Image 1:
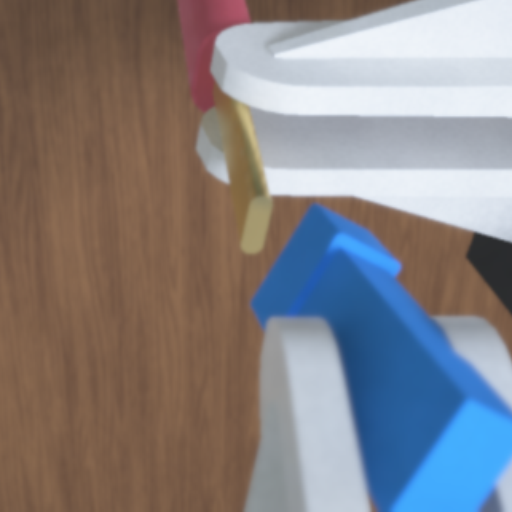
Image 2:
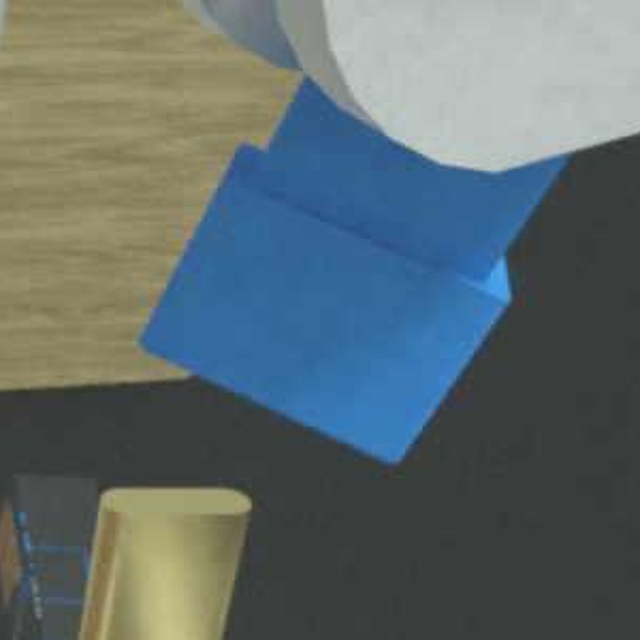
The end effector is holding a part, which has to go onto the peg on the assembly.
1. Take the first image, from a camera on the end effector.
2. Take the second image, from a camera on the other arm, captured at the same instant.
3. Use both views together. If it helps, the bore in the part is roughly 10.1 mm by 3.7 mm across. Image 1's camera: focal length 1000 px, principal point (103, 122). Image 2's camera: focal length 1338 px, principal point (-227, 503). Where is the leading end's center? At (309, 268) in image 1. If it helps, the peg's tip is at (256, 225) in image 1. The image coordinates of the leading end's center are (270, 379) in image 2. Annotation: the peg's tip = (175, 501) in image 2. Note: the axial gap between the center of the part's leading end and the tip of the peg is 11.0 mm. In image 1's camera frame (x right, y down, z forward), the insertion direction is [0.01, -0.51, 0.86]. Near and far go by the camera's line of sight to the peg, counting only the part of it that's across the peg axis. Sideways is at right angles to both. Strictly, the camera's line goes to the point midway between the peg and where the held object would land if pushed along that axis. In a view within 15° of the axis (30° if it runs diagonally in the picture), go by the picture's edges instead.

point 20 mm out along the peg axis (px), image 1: (278, 331)
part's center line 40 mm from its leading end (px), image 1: (446, 461)
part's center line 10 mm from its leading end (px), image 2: (365, 219)
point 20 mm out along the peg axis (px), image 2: (234, 195)
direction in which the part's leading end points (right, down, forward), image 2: [-0.28, 0.78, 0.56]
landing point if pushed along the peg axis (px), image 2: (234, 541)
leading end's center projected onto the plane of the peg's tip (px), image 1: (294, 214)
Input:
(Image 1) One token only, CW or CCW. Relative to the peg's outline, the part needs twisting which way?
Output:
CCW
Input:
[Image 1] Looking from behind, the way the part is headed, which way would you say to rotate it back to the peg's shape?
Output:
Counterclockwise.
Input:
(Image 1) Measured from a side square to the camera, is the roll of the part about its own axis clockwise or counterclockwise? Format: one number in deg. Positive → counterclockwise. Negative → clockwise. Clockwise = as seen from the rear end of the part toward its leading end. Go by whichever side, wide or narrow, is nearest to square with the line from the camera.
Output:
25
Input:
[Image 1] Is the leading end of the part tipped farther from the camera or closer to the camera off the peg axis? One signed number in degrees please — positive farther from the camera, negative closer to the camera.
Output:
14
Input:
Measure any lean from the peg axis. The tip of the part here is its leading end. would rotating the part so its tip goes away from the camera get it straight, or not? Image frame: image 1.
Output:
no
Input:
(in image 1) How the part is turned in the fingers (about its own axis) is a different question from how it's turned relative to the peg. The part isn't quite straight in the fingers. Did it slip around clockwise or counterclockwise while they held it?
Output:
It slipped around clockwise, 30 degrees.
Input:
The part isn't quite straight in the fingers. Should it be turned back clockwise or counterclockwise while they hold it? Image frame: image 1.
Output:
It should be turned back counterclockwise, 30 degrees.
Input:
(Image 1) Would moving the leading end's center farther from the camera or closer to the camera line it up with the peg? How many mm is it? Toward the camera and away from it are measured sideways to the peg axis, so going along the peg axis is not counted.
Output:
farther, 0.5 mm
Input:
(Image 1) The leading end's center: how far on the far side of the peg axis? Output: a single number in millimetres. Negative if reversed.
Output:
-0.5
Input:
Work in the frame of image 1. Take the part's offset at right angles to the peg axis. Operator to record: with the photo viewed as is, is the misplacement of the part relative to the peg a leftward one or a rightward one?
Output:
Rightward
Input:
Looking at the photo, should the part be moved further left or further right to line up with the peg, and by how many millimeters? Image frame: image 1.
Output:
Further left, 5.1 mm
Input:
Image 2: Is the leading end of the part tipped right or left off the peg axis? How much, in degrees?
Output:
left, 17°
